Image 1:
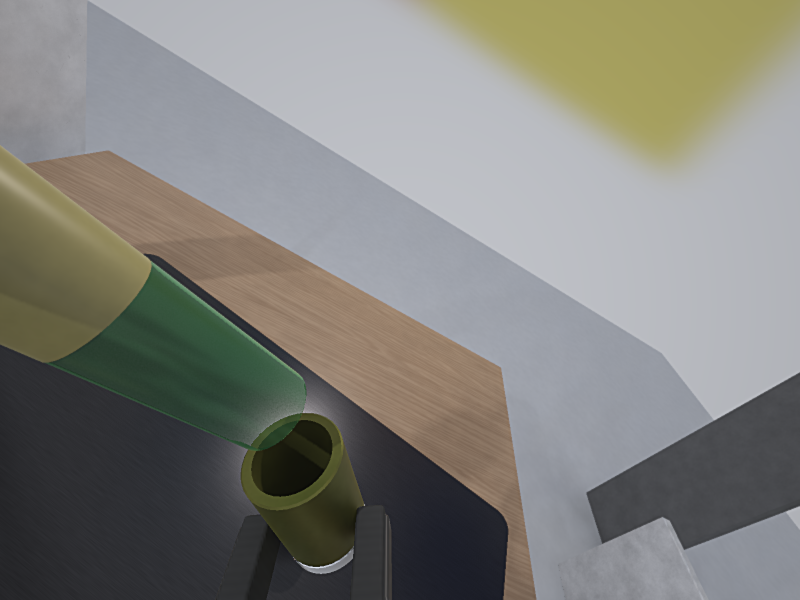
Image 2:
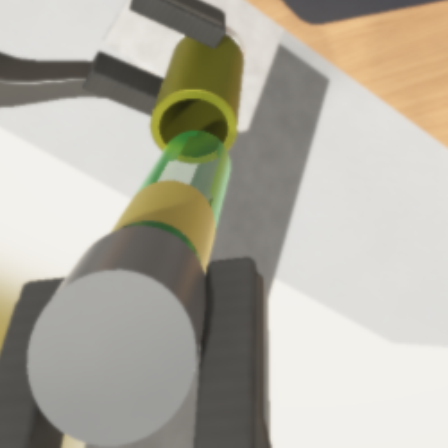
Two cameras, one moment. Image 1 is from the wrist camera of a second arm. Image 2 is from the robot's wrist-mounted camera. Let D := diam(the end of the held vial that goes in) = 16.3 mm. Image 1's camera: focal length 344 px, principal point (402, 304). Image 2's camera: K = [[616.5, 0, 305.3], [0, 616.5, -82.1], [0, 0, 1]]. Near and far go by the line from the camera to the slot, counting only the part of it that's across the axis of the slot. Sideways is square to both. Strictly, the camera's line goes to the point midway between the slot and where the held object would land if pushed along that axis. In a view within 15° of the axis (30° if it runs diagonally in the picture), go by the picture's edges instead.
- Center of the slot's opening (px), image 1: (292, 454)
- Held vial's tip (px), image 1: (274, 409)
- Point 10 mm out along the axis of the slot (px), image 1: (278, 427)
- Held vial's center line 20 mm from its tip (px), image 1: (192, 361)
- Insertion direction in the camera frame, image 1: [0.08, 0.80, 0.60]
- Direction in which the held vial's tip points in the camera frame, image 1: [0.38, 0.60, 0.71]
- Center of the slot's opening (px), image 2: (193, 128)
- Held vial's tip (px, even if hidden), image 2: (195, 165)
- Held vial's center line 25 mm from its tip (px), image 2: (177, 206)
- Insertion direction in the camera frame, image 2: [-0.04, -0.29, 0.96]
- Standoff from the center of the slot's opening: 13 mm
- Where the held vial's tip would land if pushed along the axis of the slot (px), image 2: (202, 130)
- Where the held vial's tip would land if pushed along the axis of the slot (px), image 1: (292, 445)
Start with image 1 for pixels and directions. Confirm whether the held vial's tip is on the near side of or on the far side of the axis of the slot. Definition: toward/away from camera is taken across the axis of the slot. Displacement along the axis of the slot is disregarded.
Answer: Far side
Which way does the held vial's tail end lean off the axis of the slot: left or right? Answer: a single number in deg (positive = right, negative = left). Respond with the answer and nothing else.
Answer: -22
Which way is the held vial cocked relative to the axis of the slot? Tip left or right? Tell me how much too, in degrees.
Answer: 22° right
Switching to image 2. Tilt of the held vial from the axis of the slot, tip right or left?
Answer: Right
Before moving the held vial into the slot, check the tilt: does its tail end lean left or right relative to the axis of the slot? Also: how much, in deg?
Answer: 4° left
